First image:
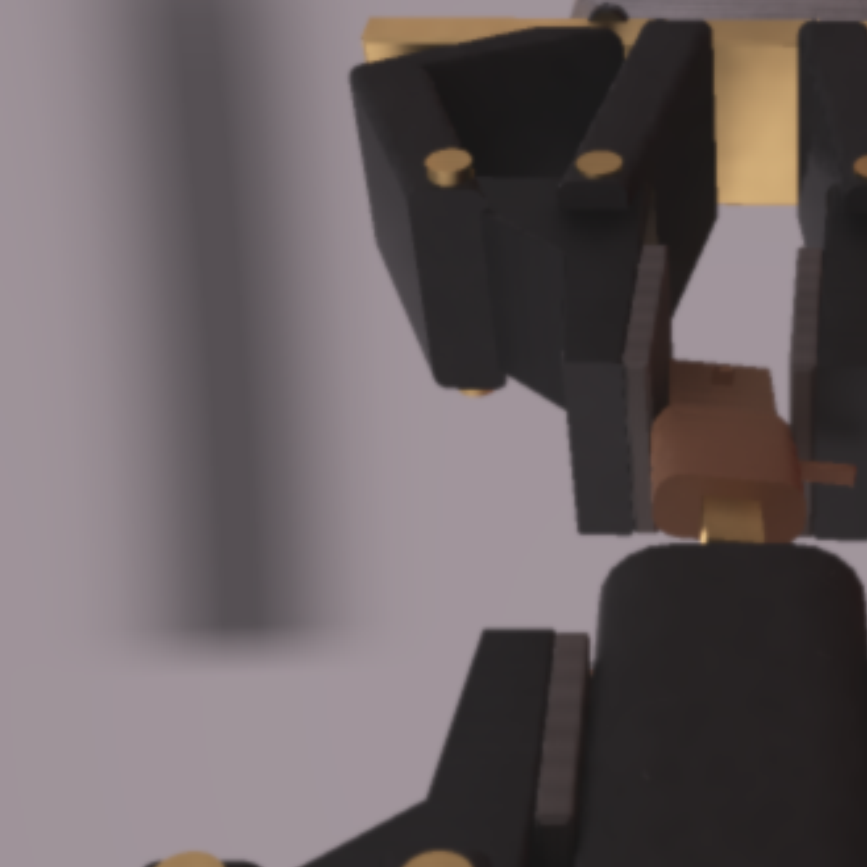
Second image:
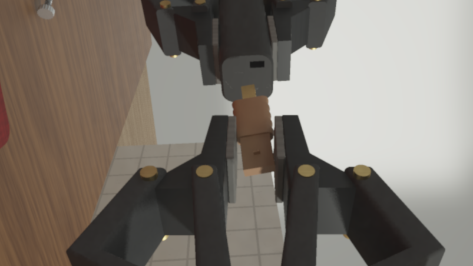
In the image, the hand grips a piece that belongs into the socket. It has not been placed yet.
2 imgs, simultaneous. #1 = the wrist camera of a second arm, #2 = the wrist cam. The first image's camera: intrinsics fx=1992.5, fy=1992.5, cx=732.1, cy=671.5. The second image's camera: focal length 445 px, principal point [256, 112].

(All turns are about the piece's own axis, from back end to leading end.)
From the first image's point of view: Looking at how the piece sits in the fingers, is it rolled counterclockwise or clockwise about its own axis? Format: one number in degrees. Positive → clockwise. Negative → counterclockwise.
+7

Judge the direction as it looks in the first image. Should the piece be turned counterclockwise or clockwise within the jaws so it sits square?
Counterclockwise

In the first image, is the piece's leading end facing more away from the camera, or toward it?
Toward
